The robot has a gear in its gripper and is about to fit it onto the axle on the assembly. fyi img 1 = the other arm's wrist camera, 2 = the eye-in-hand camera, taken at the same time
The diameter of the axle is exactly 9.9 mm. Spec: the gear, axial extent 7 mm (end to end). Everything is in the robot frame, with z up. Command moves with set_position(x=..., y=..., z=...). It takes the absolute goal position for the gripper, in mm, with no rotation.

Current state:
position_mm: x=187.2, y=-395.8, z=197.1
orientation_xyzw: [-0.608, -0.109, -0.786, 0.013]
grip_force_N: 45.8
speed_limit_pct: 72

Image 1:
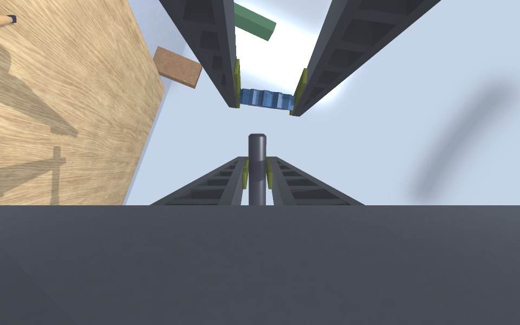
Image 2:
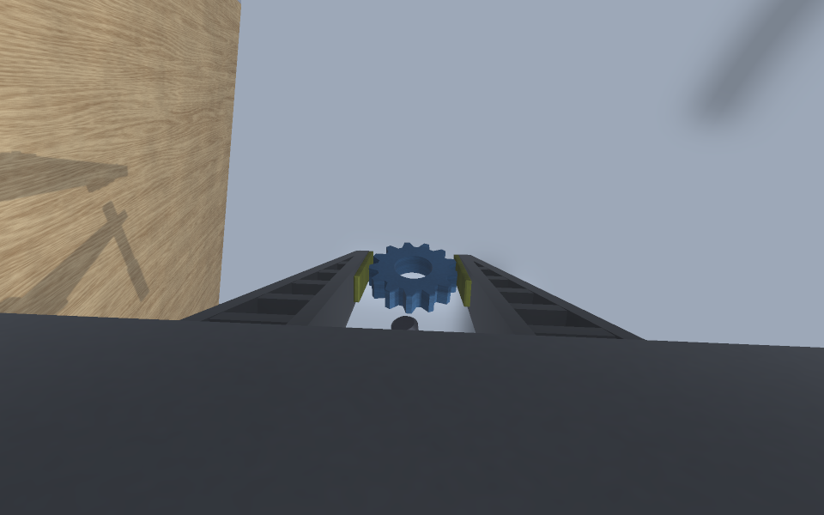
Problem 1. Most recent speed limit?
72%
